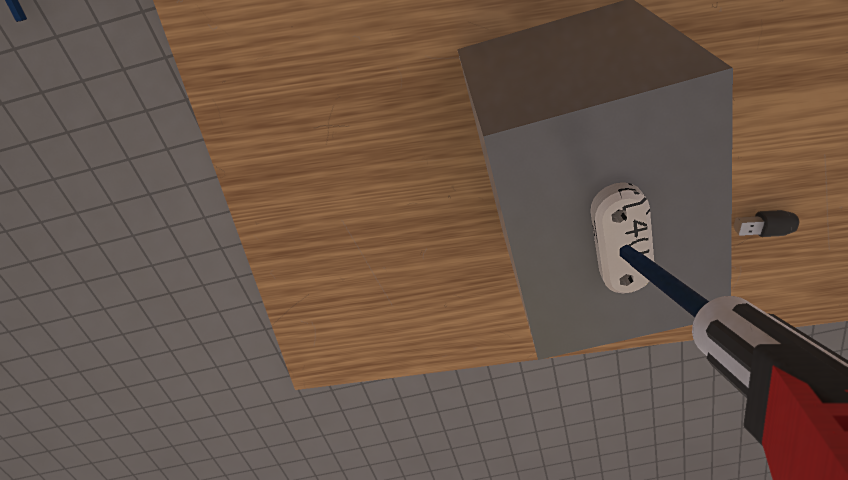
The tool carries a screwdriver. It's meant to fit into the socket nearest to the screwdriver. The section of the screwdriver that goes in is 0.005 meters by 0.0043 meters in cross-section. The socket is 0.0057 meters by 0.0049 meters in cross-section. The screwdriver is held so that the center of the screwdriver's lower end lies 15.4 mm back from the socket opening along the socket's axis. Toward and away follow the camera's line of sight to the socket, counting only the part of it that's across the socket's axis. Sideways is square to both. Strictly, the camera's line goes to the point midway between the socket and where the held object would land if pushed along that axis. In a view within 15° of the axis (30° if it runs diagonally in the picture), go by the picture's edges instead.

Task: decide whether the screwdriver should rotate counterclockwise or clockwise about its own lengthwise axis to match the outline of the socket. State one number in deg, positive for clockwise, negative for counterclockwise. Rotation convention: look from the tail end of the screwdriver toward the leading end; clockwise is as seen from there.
-16

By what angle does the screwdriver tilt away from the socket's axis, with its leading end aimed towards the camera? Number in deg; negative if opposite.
-19

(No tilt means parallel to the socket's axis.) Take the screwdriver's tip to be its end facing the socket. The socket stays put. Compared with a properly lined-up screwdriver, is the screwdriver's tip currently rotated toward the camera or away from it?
The tip is rotated 19° away from the camera.

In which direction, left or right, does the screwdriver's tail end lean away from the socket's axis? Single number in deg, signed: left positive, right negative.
-9

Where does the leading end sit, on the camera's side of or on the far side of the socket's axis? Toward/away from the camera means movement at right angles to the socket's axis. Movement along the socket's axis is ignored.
Far side

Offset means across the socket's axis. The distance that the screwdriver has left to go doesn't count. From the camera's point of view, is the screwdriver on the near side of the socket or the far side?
The far side.

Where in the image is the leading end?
(625,251)

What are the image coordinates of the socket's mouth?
(619,216)

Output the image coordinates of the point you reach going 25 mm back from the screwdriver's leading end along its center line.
(654,273)

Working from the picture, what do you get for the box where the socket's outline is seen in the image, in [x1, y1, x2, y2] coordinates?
[611, 209, 626, 222]

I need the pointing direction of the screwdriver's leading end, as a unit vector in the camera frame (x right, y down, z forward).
[0.00, -0.23, 0.97]

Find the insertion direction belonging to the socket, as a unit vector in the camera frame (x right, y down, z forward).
[-0.04, -0.56, 0.83]

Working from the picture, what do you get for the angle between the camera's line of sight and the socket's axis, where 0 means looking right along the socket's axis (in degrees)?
37

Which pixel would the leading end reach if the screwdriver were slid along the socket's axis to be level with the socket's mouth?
(611,225)

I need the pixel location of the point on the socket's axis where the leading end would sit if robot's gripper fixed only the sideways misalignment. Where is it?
(634,241)

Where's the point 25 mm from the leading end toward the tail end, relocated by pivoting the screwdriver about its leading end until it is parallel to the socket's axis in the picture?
(653,301)
